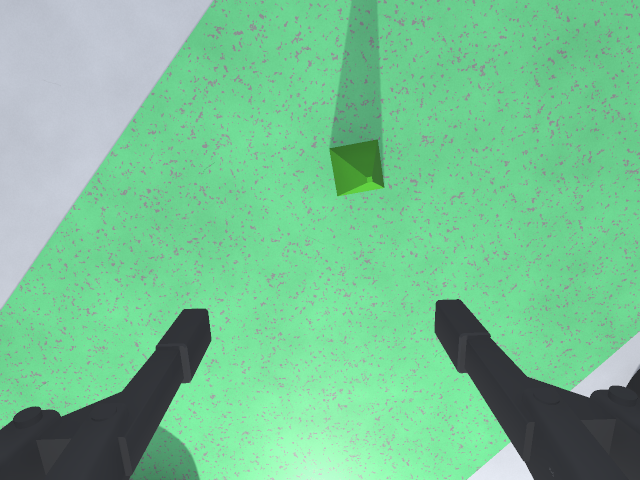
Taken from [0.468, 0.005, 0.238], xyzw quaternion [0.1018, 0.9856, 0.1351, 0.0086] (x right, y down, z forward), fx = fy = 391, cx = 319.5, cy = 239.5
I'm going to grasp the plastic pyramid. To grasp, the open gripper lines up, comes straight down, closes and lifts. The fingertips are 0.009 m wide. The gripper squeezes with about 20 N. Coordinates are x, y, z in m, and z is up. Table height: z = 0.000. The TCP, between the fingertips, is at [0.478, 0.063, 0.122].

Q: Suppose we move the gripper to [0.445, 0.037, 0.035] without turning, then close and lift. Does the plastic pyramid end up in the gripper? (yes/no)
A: yes

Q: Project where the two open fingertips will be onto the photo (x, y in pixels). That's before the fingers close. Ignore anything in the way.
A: [301, 188] and [441, 183]

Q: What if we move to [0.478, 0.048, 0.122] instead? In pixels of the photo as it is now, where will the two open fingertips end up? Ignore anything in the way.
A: [197, 282] and [428, 274]

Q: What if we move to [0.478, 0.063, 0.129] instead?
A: [204, 335] and [441, 327]

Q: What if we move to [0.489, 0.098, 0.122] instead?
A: [207, 419] and [415, 411]

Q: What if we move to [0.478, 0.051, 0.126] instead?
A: [196, 296] and [433, 287]

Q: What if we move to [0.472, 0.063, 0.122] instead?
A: [227, 321] and [451, 313]

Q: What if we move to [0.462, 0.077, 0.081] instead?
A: [278, 300] and [446, 294]

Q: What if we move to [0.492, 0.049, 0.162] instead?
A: [83, 368] and [416, 356]

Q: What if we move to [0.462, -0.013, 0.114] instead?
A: [198, 70] and [447, 61]
